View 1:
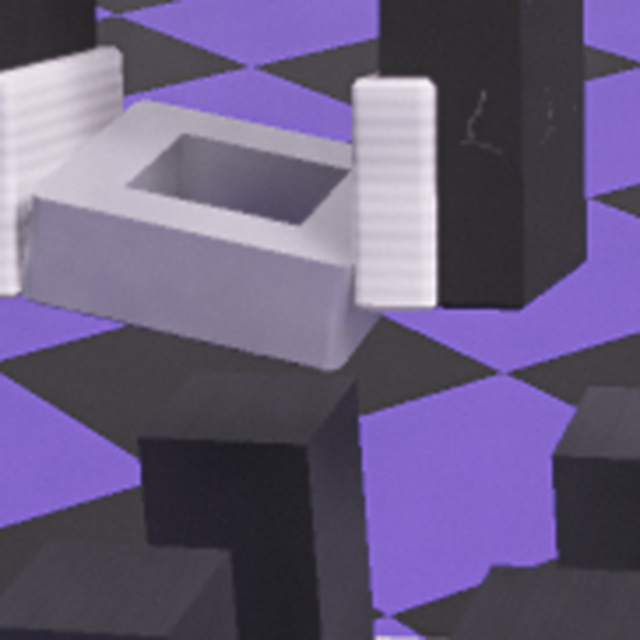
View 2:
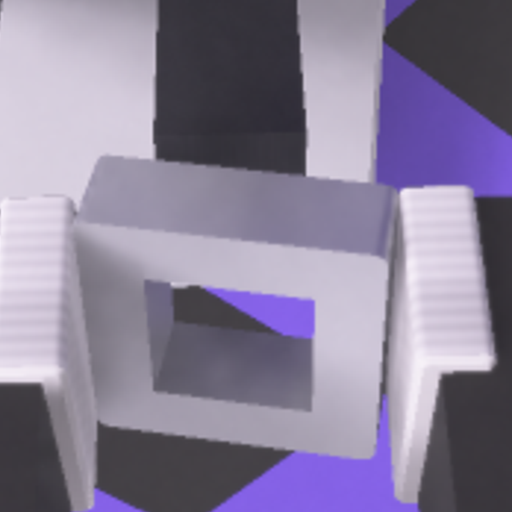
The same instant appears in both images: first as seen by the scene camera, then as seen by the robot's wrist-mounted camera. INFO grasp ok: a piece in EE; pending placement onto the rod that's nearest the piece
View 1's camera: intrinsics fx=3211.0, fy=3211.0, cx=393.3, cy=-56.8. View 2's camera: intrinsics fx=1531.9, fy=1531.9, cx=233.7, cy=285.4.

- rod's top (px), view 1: (248, 406)
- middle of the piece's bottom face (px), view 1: (227, 280)
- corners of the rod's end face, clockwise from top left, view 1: (194, 371), (356, 377), (307, 444), (137, 437)
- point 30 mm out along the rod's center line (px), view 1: (219, 50)
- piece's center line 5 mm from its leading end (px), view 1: (234, 222)
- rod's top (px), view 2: (231, 191)
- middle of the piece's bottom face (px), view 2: (248, 276)
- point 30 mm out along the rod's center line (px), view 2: (237, 437)
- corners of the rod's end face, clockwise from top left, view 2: (153, 136), (307, 132), (305, 243), (161, 247)
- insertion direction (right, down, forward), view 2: [-0.02, -0.71, 0.71]
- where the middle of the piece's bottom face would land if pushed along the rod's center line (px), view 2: (246, 200)
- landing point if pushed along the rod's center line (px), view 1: (237, 400)

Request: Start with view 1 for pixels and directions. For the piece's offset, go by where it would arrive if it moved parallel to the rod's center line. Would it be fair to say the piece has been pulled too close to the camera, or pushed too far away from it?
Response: pushed

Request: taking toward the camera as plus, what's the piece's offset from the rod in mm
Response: -1.5 mm

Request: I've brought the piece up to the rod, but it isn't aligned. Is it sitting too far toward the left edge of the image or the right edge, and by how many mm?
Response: The left edge, 0.9 mm

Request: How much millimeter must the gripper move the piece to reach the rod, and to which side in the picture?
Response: 0.9 mm to the right

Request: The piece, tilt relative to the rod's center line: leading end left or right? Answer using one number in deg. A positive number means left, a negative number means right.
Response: +11

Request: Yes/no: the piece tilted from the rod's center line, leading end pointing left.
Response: yes

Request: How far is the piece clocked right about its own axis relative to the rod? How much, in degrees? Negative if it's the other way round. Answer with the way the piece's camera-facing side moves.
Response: 0

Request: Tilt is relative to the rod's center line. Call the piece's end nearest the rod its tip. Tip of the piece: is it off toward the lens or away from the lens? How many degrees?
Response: Away from the lens, 3°

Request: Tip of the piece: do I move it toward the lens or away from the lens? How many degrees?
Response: Toward the lens, 3°
